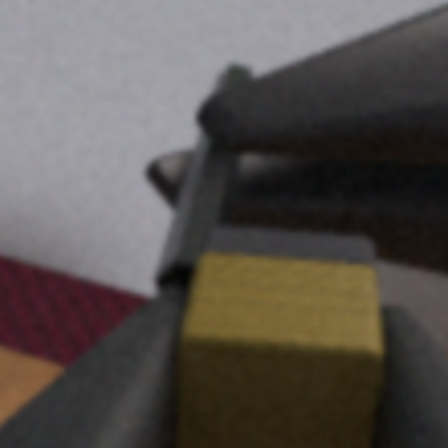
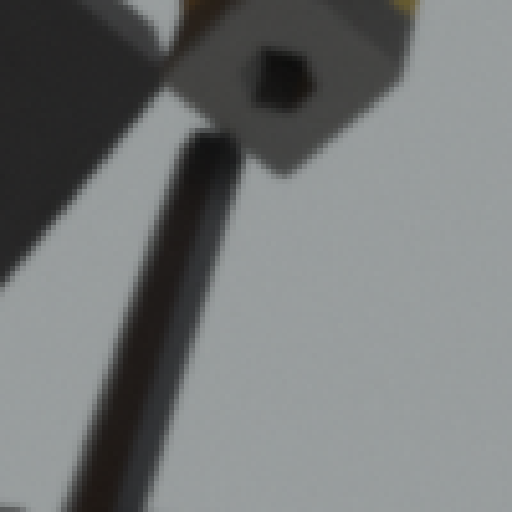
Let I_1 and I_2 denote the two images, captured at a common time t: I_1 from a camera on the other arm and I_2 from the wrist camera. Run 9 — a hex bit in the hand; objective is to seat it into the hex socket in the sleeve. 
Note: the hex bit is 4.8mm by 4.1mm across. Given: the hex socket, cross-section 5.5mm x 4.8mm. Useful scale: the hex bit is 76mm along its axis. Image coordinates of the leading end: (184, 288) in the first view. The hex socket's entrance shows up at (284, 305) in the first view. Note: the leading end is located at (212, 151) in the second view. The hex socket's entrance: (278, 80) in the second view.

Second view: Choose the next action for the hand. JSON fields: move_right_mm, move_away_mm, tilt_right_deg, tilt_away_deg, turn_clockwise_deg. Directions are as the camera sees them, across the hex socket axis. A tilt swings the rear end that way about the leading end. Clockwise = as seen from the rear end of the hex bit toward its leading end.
{"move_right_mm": 2.8, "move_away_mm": -6.9, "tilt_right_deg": 0, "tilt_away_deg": 0, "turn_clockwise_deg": 11}
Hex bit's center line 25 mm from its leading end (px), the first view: (207, 198)
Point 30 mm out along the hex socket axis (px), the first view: (292, 197)
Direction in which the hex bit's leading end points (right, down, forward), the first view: [-0.05, 0.25, -0.97]
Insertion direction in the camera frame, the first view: [-0.05, 0.25, -0.97]
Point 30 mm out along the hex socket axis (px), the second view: (195, 378)
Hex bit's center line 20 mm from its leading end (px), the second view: (155, 340)
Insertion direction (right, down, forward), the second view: [0.23, -0.65, 0.73]
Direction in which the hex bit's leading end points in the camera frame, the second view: [0.23, -0.65, 0.73]
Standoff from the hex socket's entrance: 0.2 mm
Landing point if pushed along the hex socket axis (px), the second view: (213, 150)
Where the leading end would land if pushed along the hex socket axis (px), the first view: (184, 289)
